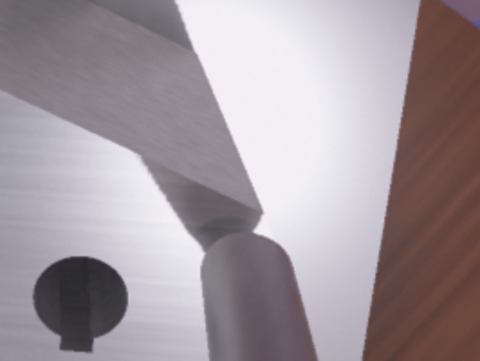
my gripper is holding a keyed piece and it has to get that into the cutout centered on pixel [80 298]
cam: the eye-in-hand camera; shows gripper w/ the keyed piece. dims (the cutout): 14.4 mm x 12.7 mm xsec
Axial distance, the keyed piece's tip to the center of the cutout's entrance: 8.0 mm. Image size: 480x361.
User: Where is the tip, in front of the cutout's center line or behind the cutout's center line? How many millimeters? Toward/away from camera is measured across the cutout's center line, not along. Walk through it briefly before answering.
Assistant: Tip at (246, 271), cutout at (80, 298)
Gap along the axis ≈ 8.0 mm
Pushed straight in, it lands at (234, 236)
Its miss has a component of 37.3 px toward the viewer
Scale that way ≈ 6.85 px/mm
Offset = 37.3 / 6.85 = 5.4 mm
=> In front, 5.4 mm
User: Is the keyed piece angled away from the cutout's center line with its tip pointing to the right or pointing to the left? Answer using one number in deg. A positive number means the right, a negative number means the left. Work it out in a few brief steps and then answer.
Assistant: Tip at (246, 271)
10 mm back along its center line: (255, 321)
If it were straight, that would be at (264, 322)
The difference has a component of 8.1 px to the left
At about 9.09 px/mm, that's 8.1 / 9.09 = 0.9 mm
Its back end leans asin(0.9 / 10) = 5° that way, so its tip points to the right
=> 5
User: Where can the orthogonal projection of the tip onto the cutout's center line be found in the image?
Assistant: (82, 336)
